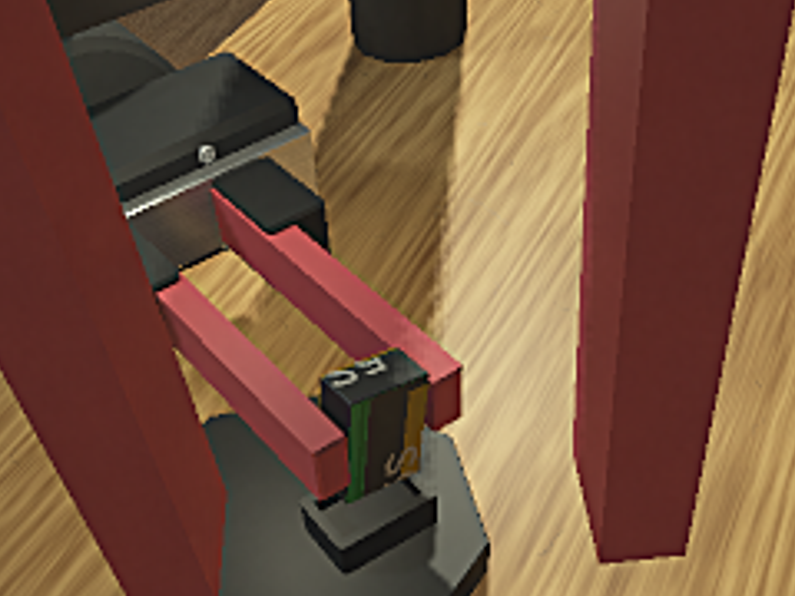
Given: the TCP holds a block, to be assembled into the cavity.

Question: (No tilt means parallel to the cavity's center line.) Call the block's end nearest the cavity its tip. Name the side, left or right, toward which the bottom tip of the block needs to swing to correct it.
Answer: right

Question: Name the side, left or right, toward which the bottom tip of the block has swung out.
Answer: left

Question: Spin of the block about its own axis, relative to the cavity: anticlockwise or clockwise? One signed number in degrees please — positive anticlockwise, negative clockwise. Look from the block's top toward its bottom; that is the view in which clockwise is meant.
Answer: 2

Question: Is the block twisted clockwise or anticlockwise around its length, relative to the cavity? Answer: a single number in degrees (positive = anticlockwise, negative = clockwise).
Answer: 2

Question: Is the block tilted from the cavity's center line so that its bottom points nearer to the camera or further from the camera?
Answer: Nearer

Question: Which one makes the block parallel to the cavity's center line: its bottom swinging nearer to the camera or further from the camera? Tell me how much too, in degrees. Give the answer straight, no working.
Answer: 5° further
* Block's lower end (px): [368, 474]
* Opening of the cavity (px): [367, 497]
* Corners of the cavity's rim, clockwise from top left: [313, 502], [390, 459], [422, 492], [343, 537]
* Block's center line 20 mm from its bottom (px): [372, 414]
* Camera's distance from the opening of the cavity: 25.8 cm
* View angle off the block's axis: 47°
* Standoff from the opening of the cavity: 8.2 mm
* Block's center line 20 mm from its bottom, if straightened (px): [361, 419]
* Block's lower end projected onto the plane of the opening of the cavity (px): [371, 495]
